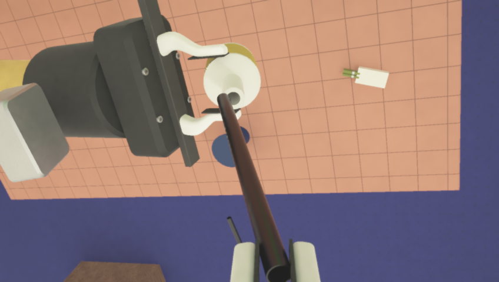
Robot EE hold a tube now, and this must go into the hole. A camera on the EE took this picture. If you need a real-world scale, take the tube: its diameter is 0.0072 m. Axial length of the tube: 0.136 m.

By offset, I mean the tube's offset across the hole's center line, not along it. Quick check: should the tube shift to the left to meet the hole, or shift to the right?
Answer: It should shift to the right.
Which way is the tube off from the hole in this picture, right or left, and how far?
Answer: Left, 5.8 mm
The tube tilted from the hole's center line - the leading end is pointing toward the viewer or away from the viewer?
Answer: Toward
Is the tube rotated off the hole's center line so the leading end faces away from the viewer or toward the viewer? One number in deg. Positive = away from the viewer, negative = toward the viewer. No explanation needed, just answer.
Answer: -2
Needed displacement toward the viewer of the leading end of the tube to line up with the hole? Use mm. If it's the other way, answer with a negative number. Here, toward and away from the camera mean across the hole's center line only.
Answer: -1.6
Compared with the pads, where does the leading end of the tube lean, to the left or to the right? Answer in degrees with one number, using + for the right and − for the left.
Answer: -12
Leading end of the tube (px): (223, 99)
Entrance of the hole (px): (233, 98)
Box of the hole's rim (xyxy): [226, 91, 240, 105]
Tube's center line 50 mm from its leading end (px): (235, 136)
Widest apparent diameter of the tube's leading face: 13 px
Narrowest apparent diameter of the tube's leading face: 12 px
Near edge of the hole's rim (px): (233, 91)
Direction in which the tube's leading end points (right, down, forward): [-0.17, -0.43, 0.89]
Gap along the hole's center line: 5.8 mm
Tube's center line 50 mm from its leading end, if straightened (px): (223, 133)
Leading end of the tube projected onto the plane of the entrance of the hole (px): (223, 96)
